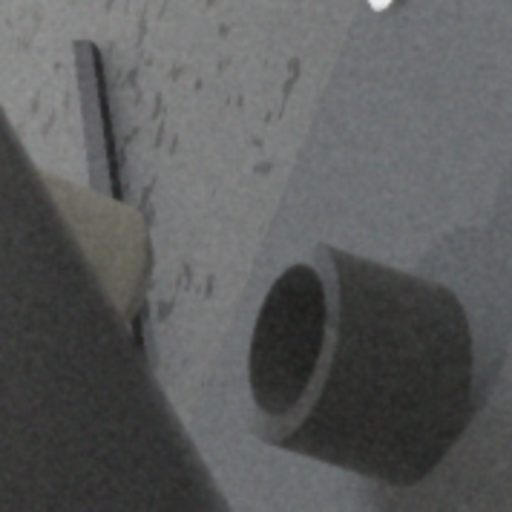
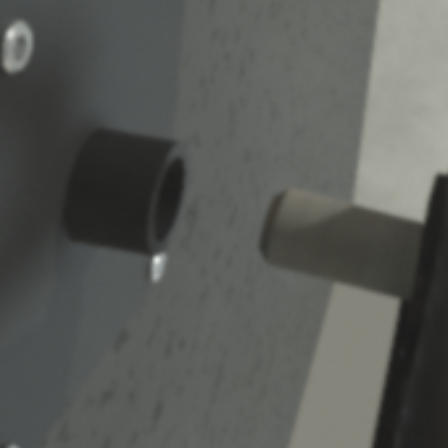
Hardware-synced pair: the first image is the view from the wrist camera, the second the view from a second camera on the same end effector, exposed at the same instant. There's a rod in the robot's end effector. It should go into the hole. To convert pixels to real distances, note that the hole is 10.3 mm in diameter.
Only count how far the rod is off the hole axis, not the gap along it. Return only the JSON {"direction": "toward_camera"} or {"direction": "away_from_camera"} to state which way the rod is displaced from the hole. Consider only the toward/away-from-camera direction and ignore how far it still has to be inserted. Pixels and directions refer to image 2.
{"direction": "toward_camera"}

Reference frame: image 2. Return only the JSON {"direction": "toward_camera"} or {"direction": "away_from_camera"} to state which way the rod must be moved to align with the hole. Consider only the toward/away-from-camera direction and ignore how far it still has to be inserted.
{"direction": "away_from_camera"}

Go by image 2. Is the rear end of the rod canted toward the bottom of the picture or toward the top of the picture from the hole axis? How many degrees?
Down, 4°

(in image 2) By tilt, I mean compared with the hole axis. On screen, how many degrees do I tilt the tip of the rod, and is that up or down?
4°, down

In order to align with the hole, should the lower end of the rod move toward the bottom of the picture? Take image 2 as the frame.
No
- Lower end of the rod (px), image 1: (129, 283)
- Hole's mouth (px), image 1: (285, 338)
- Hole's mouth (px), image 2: (170, 198)
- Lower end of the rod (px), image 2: (267, 222)
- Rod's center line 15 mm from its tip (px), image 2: (391, 255)
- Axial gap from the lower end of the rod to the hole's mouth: 12 mm
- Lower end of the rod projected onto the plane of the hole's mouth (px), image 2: (167, 204)
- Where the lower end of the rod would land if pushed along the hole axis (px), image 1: (292, 339)

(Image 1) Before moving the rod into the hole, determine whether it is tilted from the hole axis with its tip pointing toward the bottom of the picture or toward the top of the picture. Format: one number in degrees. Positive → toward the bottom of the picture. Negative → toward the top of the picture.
4

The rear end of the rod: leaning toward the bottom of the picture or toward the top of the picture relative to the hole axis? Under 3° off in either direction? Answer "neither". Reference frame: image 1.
Up
